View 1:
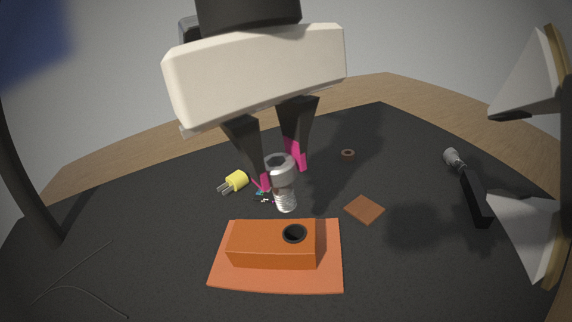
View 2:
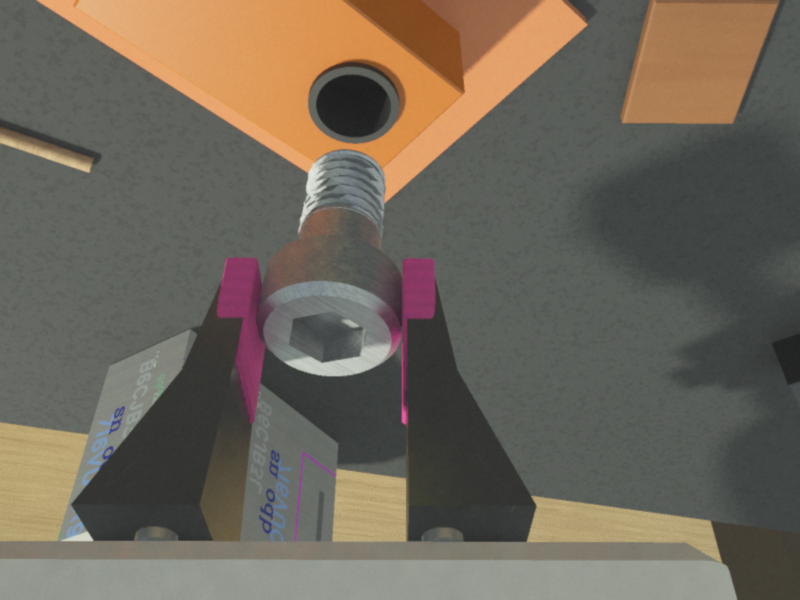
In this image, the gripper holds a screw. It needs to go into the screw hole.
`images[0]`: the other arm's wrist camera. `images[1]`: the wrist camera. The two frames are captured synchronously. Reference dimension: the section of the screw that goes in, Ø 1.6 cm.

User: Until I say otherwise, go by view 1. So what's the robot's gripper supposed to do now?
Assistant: Shift the screw 1.6 mm right and 3.4 mm closer to the camera. Then slide it straight in.
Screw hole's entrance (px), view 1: [294, 232]
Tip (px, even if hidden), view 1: [286, 205]
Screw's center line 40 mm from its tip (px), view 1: [276, 163]
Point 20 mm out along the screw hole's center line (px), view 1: [291, 217]
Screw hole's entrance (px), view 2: [353, 107]
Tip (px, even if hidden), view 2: [347, 178]
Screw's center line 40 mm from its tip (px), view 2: [328, 329]
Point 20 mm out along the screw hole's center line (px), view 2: [349, 161]
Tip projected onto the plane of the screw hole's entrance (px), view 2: [353, 93]
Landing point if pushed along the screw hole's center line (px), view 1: [291, 230]
